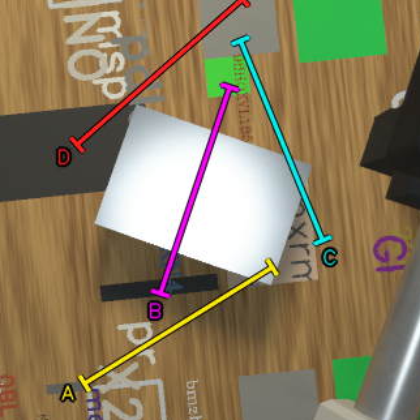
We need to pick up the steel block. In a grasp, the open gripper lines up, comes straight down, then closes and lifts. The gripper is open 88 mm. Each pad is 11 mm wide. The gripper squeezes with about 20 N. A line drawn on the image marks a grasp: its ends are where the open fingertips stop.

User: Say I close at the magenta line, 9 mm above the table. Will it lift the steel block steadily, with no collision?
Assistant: Yes.
